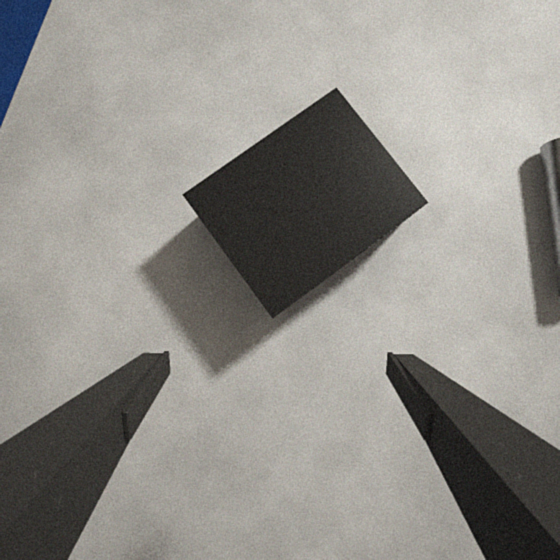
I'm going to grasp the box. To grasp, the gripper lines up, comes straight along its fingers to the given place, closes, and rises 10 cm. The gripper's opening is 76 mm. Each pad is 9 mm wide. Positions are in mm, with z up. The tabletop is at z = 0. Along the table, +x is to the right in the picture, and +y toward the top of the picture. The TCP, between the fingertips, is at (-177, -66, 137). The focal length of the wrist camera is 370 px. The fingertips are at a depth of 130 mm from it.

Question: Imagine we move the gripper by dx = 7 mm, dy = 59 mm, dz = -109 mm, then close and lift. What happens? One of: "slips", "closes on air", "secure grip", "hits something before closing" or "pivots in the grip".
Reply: hits something before closing

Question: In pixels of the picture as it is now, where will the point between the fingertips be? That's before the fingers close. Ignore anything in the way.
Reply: (288, 253)

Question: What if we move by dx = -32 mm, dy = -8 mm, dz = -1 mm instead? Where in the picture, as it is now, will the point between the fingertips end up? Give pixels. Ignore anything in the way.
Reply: (188, 384)

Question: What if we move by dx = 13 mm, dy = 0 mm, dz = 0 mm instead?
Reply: (314, 362)

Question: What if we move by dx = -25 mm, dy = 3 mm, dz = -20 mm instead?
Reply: (216, 348)

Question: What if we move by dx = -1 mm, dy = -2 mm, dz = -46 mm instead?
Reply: (275, 354)

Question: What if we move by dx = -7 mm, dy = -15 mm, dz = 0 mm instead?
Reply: (257, 406)

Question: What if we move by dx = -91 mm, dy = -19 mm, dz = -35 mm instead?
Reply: (72, 396)

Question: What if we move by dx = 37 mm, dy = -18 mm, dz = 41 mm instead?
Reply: (435, 461)
